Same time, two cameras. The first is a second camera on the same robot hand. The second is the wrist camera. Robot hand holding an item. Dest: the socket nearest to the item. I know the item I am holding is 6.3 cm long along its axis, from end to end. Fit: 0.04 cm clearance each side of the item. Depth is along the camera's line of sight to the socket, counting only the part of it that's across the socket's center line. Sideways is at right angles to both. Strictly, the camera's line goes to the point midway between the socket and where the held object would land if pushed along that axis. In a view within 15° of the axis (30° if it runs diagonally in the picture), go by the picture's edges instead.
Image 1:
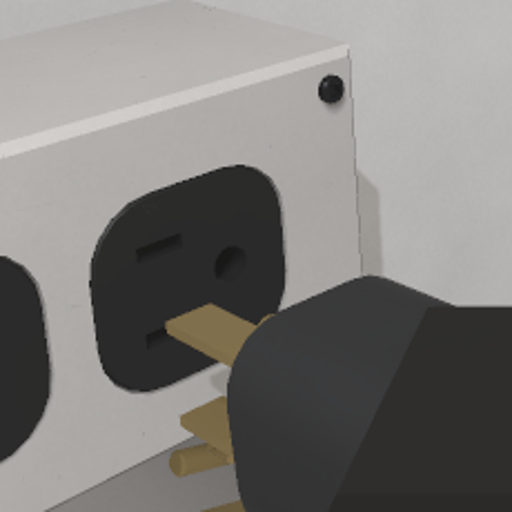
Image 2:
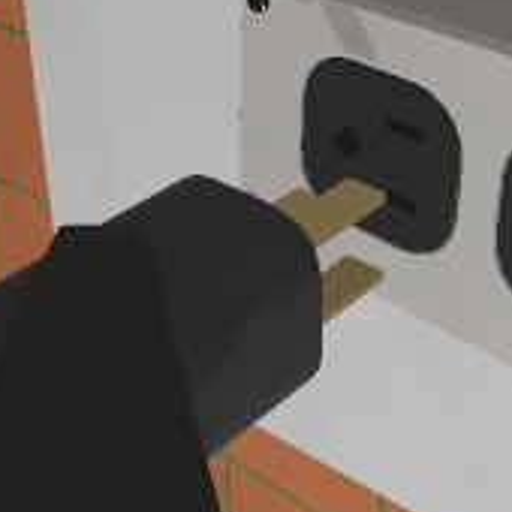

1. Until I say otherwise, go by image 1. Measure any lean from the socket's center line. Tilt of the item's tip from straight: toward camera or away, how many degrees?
Away, 4°

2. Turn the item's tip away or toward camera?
toward

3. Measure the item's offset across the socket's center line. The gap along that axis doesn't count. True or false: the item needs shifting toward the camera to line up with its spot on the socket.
False

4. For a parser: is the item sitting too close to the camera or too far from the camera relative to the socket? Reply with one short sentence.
It is too close to the camera.

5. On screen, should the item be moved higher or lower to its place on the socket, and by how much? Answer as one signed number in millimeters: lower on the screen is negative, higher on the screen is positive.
+6 mm

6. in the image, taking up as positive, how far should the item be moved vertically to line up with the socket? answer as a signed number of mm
+6 mm
